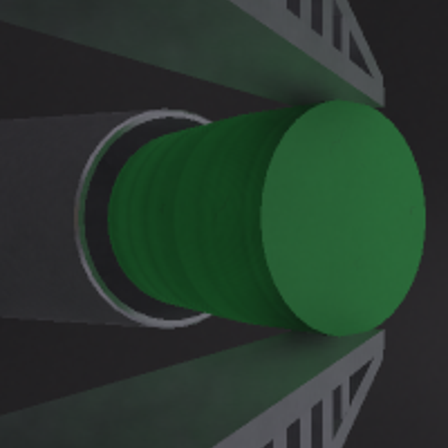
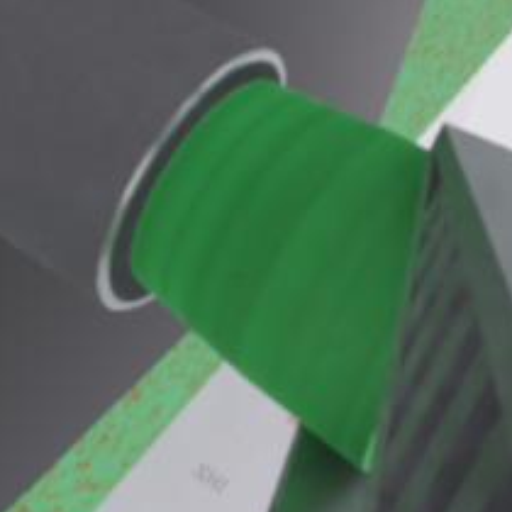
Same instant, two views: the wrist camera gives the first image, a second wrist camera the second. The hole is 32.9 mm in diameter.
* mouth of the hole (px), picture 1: (182, 218)
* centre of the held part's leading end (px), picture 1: (191, 218)
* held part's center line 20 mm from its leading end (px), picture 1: (283, 218)
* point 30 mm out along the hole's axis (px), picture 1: (330, 218)
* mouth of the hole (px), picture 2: (202, 181)
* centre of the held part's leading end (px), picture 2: (211, 181)
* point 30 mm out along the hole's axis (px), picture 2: (416, 313)
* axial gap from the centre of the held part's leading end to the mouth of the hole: 0.7 mm
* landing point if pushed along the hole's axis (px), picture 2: (206, 179)
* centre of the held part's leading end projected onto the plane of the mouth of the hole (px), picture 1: (188, 218)
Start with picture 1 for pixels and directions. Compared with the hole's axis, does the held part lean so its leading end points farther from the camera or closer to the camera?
farther
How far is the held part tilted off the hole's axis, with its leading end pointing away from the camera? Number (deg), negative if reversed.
2.1
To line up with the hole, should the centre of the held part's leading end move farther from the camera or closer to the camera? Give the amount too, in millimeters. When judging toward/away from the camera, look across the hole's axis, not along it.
1.2 mm closer
